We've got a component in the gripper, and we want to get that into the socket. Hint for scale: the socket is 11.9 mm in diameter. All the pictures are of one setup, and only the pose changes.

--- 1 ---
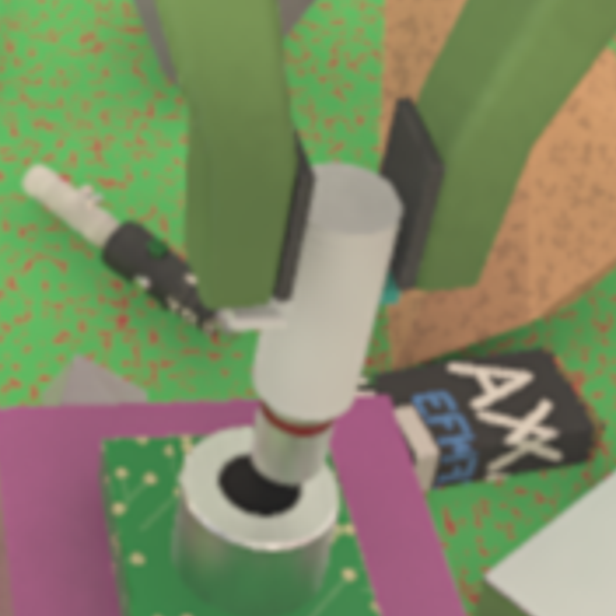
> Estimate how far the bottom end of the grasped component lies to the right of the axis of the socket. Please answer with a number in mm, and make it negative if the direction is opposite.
3.1
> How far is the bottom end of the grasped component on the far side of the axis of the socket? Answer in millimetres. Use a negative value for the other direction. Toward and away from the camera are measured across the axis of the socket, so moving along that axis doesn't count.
-4.0
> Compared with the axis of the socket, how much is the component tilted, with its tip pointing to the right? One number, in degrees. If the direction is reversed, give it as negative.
-2
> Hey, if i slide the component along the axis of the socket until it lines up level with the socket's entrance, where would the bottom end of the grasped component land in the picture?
(277, 509)

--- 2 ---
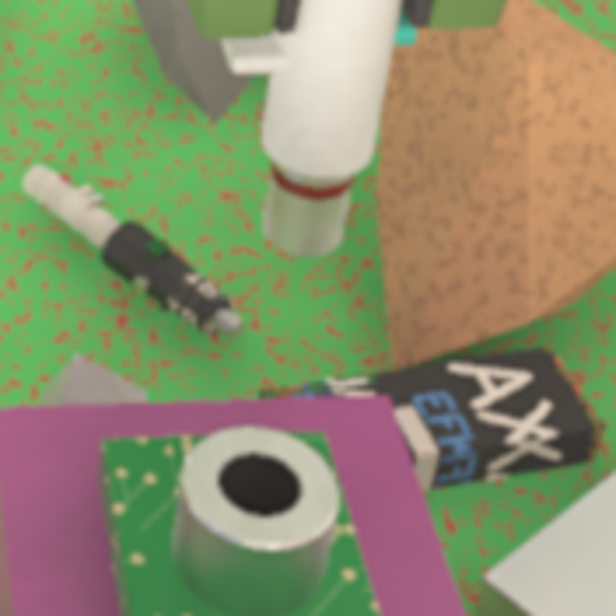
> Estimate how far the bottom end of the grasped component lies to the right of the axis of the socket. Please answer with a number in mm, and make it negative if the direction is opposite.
0.0
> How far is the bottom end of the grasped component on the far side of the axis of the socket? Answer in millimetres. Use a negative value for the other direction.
0.0
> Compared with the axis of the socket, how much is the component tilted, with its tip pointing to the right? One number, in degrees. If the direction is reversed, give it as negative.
0
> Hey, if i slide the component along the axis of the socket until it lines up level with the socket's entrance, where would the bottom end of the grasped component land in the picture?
(259, 484)

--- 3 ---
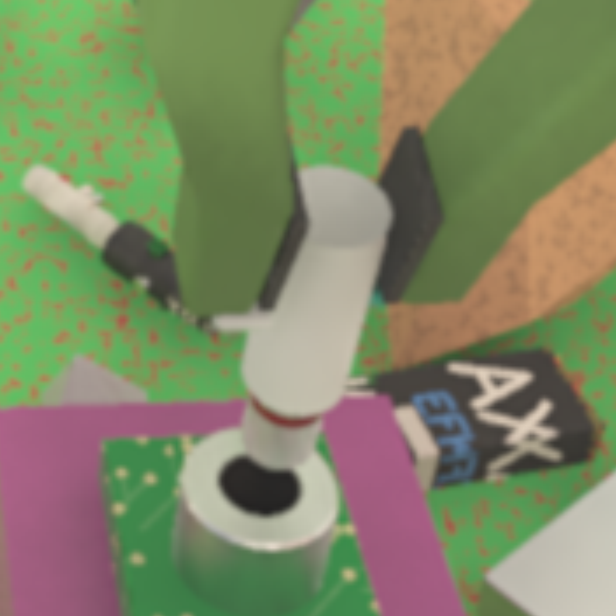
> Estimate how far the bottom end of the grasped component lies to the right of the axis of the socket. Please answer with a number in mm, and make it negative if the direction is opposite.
1.4
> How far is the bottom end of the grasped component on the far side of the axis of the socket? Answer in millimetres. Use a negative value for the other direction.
-3.3
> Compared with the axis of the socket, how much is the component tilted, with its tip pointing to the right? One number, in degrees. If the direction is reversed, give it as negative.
-2
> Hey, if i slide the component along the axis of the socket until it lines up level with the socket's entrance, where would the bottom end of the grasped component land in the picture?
(266, 503)

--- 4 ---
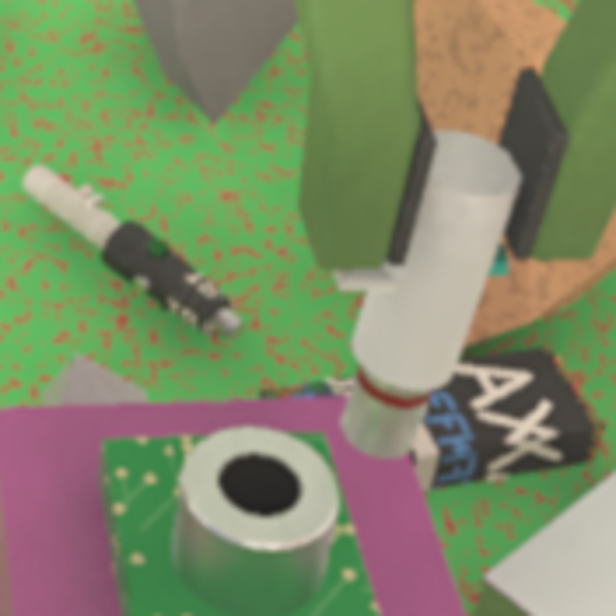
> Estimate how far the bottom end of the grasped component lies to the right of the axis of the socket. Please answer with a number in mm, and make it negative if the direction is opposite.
14.9
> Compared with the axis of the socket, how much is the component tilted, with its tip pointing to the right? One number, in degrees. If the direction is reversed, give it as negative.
-5
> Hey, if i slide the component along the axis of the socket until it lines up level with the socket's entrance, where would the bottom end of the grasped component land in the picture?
(363, 496)

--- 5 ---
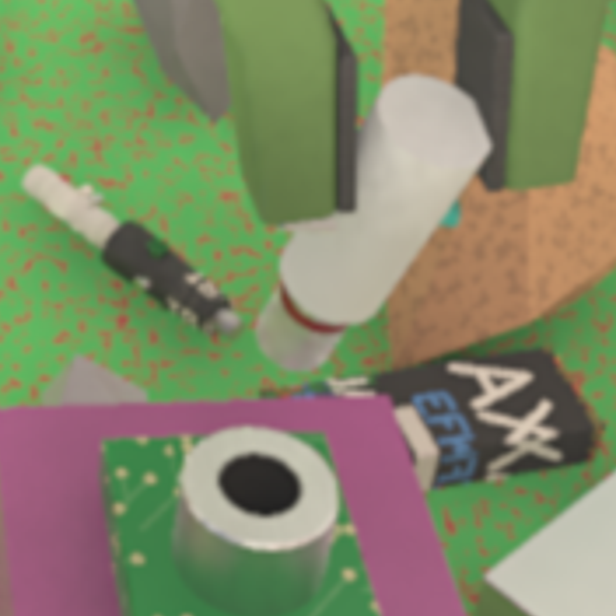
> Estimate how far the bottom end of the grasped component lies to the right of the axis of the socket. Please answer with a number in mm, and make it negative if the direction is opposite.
0.9
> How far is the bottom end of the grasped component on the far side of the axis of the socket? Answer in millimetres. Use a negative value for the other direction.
-2.0
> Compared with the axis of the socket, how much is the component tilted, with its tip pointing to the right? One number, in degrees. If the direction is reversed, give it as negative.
-15
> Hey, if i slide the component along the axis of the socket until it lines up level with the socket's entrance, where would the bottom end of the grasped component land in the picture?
(264, 495)

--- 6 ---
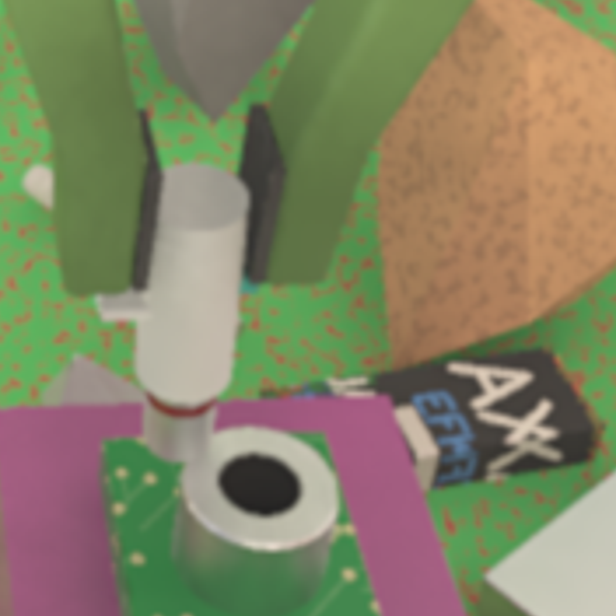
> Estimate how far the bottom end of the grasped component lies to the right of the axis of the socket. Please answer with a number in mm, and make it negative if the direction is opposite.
-13.0
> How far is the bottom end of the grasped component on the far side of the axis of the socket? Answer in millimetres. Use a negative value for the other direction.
5.8
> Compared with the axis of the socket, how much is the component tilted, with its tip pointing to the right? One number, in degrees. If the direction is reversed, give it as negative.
2
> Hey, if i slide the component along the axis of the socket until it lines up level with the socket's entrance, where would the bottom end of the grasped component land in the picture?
(177, 439)

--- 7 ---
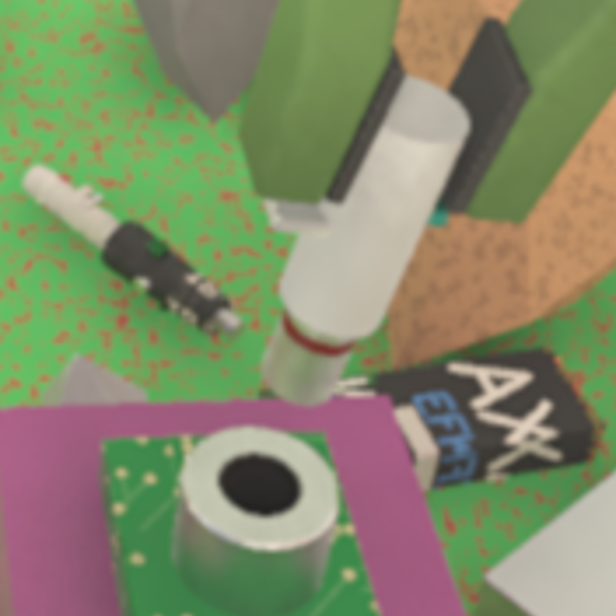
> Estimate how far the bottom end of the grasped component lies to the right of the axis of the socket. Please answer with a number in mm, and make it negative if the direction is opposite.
2.5
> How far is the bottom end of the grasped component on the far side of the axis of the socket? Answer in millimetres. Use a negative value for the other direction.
-2.2
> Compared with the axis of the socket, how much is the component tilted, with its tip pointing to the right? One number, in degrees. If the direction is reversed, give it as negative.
-10
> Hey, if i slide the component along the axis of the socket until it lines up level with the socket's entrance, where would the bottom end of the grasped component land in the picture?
(275, 498)

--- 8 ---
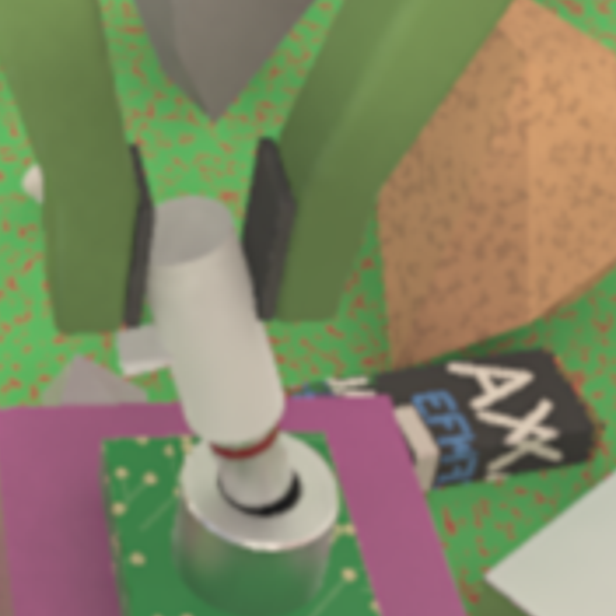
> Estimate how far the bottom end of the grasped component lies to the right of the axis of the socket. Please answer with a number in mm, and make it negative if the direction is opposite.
-0.5
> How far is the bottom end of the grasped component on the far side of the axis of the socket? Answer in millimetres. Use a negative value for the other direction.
-1.4
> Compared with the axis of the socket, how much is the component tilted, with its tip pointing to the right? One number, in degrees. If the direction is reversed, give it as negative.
18
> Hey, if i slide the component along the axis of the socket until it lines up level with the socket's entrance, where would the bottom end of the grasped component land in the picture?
(255, 490)
